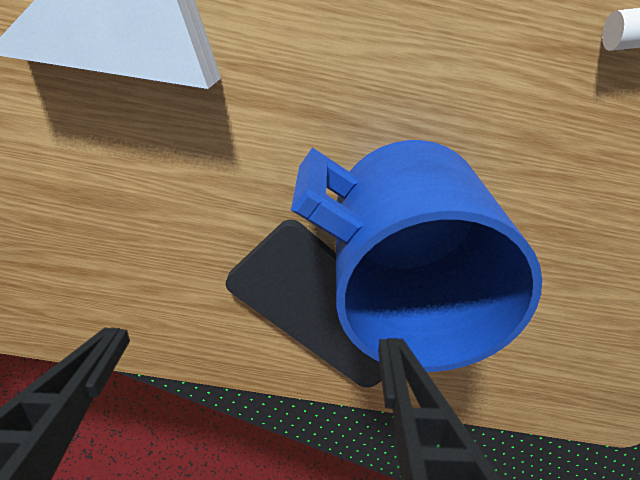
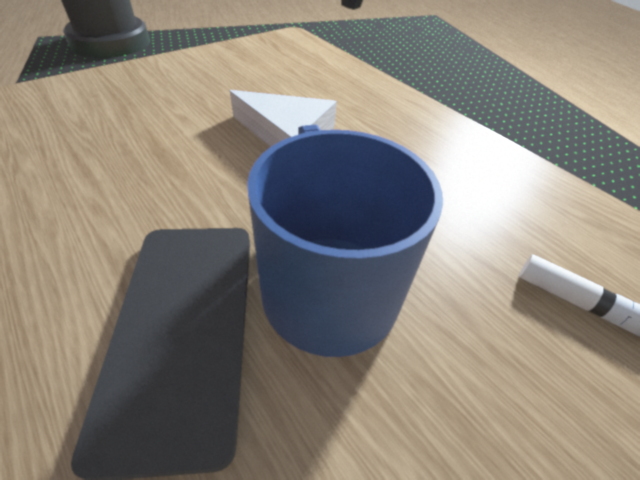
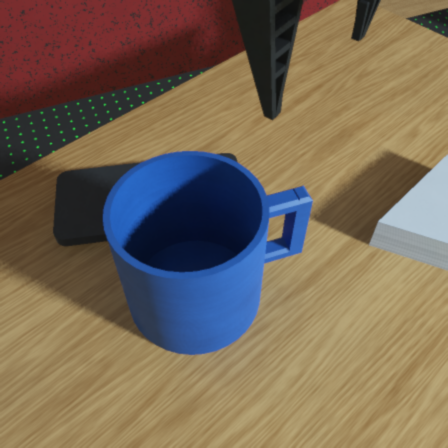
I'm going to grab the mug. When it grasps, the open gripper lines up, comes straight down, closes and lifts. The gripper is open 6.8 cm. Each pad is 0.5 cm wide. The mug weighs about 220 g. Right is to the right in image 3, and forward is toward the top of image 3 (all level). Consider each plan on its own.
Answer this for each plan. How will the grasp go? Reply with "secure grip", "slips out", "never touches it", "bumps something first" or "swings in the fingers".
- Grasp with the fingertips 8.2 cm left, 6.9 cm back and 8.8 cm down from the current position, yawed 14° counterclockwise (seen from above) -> secure grip
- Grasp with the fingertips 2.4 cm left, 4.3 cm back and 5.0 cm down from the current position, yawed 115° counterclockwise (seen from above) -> never touches it
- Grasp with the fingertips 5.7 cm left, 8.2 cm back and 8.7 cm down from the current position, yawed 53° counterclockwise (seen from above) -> secure grip
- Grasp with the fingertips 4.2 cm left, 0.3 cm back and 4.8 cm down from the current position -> never touches it
